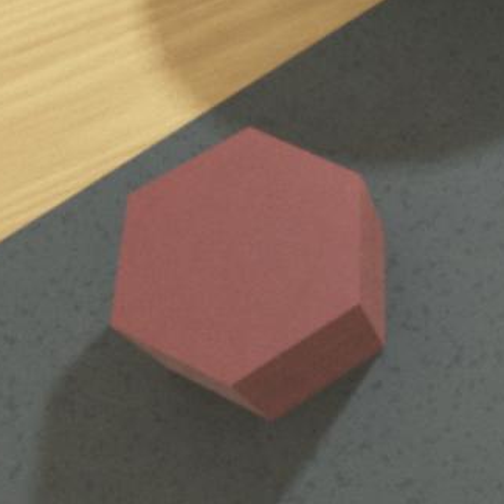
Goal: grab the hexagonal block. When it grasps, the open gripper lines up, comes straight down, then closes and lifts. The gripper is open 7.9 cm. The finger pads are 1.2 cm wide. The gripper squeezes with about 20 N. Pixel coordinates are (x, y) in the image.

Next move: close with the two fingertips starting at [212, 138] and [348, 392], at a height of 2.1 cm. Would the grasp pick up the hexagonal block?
Yes.
